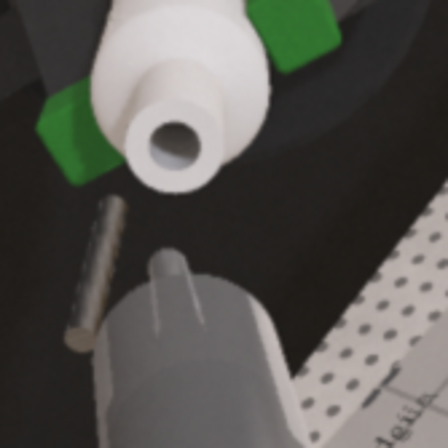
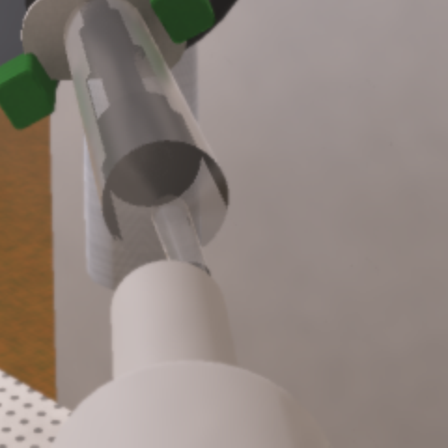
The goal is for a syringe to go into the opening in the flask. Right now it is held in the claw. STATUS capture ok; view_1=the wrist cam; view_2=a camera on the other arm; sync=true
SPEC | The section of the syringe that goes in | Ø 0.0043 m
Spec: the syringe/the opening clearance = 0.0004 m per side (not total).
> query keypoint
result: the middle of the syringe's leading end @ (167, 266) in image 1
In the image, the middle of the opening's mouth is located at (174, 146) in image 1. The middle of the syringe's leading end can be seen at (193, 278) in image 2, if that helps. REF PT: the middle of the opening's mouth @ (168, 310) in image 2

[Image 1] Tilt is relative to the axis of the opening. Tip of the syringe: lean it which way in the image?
Right
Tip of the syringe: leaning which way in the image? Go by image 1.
Left
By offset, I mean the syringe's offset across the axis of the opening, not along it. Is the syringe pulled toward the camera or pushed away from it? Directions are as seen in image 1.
pushed
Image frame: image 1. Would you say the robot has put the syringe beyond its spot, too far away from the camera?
Yes
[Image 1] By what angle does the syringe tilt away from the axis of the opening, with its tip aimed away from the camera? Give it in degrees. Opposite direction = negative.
-1
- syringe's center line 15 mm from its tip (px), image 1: (183, 345)
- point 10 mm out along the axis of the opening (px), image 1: (171, 181)
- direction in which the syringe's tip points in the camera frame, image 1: [-0.09, -0.29, 0.95]
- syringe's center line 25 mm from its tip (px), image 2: (155, 173)
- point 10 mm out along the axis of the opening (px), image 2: (160, 244)
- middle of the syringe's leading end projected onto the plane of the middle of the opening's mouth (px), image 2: (208, 371)
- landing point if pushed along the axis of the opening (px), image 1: (172, 212)
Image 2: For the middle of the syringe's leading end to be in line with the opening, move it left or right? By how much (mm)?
2.7 mm left
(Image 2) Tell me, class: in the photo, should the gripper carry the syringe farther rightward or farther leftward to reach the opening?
It should carry it farther leftward.
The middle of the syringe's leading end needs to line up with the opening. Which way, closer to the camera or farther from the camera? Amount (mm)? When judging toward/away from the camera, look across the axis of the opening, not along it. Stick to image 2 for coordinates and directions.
6.4 mm closer
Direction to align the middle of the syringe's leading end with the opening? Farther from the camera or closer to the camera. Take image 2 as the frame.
closer
